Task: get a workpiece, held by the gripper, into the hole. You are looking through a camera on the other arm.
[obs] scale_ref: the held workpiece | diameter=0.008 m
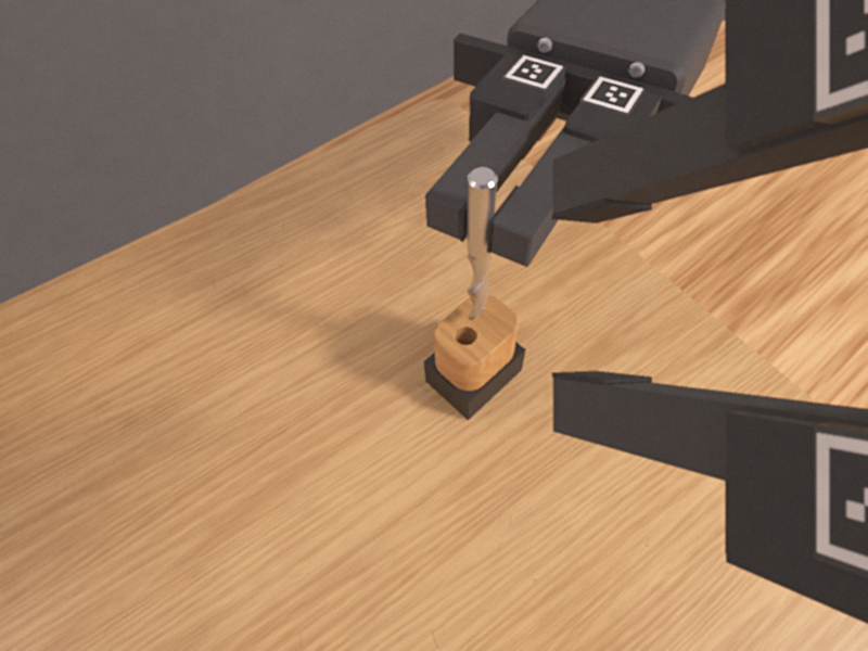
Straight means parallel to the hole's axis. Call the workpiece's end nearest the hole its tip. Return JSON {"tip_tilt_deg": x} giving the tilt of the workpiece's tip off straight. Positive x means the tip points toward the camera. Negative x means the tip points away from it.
{"tip_tilt_deg": -3}
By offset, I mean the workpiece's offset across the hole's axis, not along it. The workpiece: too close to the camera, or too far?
Too far
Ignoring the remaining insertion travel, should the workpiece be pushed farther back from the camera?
No.
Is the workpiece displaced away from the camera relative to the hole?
Yes
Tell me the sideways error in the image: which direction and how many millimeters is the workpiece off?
Right, 3.7 mm
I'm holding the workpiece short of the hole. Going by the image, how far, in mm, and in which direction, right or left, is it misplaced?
3.7 mm, right
